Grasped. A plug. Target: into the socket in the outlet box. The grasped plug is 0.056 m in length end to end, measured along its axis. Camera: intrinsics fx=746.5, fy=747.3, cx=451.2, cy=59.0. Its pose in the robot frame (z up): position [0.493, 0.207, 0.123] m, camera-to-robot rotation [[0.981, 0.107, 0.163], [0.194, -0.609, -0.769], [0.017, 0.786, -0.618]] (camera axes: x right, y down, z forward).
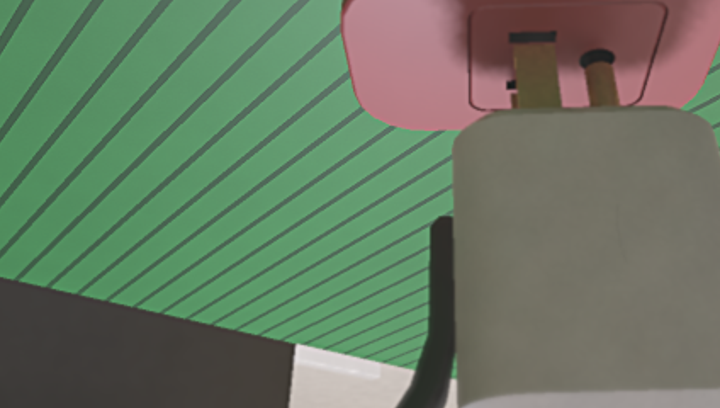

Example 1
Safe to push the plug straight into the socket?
Yes. It's lined up and straight, so guide it straight in.

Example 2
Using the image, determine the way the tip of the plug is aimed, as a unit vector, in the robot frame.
[0.00, 0.00, -1.00]

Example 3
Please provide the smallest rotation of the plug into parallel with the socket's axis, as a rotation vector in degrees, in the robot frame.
[0, 0, 0]

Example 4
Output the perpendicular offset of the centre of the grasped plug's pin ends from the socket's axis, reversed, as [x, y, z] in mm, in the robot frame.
[0.0, 0.0, 0.0]

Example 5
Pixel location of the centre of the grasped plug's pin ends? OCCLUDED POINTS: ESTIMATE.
(562, 69)

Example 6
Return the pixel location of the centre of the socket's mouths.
(561, 61)

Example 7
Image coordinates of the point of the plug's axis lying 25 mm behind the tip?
(581, 209)

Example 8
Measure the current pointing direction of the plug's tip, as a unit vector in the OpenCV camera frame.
[-0.02, -0.79, 0.62]

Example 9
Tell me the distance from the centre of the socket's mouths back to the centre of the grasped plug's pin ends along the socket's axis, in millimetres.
1.8

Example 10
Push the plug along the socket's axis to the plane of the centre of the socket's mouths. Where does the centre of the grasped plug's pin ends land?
(561, 61)

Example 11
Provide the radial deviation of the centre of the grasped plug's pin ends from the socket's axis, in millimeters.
0.0
